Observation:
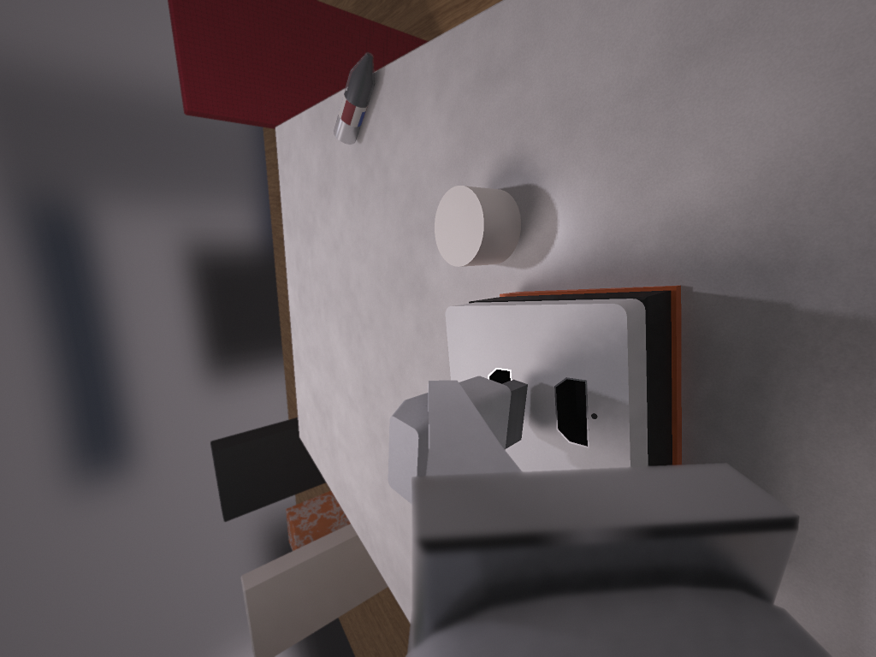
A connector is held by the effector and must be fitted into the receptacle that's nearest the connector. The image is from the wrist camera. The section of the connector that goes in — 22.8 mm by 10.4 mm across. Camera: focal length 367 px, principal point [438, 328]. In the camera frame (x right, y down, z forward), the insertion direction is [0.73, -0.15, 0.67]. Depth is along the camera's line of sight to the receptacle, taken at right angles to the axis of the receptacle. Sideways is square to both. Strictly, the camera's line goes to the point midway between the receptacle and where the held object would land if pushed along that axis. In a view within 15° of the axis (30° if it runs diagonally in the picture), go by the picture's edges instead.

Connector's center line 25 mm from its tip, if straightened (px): [470, 429]
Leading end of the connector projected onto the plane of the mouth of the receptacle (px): [523, 402]
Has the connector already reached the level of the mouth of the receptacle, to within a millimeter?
No
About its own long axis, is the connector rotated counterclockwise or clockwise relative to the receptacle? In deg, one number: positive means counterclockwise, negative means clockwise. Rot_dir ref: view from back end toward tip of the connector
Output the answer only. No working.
-9.8
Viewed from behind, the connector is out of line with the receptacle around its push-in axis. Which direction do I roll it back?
Counterclockwise
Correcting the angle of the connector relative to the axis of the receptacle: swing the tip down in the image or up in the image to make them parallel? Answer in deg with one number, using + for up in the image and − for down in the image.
0.9
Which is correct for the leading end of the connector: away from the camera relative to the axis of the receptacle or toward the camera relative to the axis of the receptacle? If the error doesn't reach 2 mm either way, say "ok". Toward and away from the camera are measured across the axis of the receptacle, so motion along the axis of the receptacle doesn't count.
Toward
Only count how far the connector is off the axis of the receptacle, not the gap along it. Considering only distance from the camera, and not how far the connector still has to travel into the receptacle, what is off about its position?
It is too close to the camera
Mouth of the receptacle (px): [500, 396]
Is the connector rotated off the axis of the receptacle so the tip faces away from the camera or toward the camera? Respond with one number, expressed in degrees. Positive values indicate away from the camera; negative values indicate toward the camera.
1.9
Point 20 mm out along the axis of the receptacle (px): [469, 410]
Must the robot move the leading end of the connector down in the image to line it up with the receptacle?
No
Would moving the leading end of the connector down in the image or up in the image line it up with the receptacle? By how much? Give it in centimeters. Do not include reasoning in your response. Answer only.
0.60 cm up
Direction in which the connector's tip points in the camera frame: [0.71, -0.12, 0.69]
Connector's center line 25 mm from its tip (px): [471, 427]
